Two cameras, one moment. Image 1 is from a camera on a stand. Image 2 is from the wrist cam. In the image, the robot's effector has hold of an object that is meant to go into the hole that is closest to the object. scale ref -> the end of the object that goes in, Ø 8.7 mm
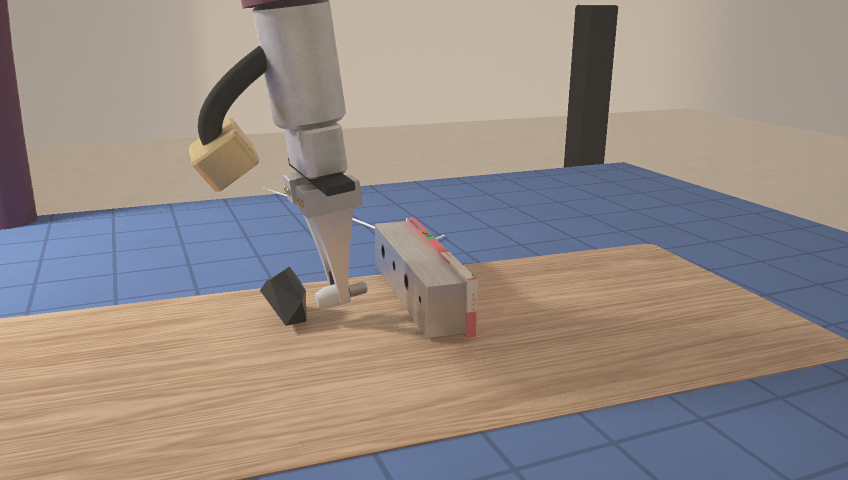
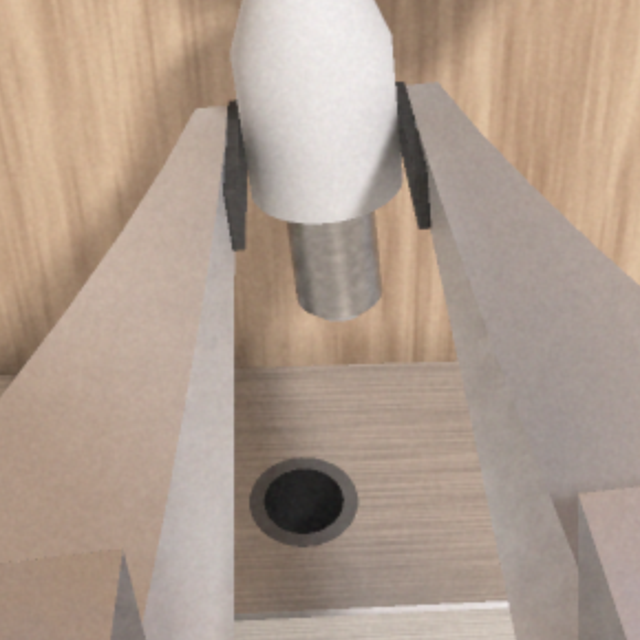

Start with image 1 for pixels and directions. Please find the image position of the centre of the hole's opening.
[406, 281]

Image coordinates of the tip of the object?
[366, 286]

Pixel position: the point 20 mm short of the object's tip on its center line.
[338, 294]

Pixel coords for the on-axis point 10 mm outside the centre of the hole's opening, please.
[392, 282]

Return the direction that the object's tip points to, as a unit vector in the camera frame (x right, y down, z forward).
[0.91, -0.24, 0.34]

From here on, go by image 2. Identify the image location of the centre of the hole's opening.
[303, 500]

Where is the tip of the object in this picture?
[340, 303]

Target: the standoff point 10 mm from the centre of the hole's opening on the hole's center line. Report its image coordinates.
[304, 440]

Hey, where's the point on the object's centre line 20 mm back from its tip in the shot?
[320, 127]

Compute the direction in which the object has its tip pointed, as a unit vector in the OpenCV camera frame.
[0.09, 0.88, 0.46]

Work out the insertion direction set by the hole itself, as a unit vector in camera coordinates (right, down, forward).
[-0.03, 0.83, 0.56]

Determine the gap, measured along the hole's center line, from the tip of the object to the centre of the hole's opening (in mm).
27.6

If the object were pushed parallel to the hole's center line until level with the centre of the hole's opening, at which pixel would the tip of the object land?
[334, 483]

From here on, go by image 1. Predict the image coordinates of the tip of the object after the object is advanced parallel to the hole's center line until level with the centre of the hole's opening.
[404, 282]

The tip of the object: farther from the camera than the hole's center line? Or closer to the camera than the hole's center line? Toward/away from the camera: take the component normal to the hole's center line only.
Farther

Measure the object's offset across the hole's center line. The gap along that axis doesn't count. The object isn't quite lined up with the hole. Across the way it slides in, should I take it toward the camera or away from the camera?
toward

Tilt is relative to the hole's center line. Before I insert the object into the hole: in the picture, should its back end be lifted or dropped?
Lifted

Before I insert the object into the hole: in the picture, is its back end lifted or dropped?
Dropped

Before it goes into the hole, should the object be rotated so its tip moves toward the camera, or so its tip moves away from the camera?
It should be rotated so its tip moves toward the camera.

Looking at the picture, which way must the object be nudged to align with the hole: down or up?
Up

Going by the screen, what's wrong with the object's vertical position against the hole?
It's low

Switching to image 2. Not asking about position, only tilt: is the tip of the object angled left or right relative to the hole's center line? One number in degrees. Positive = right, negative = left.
6.9
